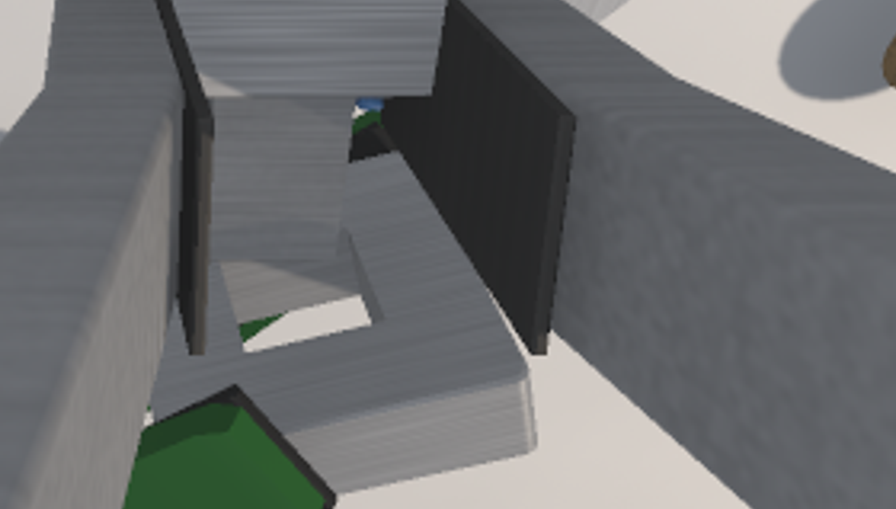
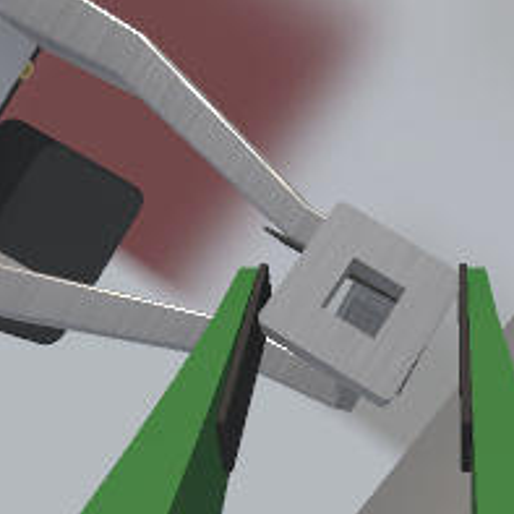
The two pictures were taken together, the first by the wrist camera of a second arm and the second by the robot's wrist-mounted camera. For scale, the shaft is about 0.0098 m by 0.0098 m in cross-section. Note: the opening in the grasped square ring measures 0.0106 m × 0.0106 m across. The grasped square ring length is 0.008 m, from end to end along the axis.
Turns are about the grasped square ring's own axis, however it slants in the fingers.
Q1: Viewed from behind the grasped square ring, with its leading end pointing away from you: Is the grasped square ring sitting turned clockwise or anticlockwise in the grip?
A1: clockwise

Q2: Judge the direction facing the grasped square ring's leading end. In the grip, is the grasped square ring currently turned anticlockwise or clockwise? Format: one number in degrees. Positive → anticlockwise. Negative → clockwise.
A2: 30.3
